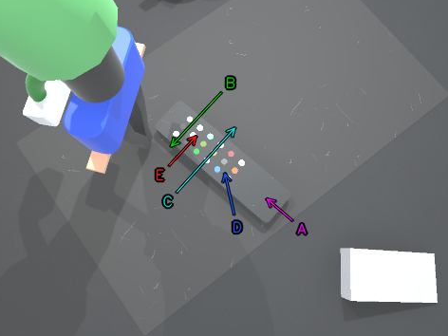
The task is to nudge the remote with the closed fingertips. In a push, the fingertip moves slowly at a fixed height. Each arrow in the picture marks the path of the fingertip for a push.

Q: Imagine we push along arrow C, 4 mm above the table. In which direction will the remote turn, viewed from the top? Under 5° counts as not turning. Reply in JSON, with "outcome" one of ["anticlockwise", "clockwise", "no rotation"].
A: {"outcome": "clockwise"}
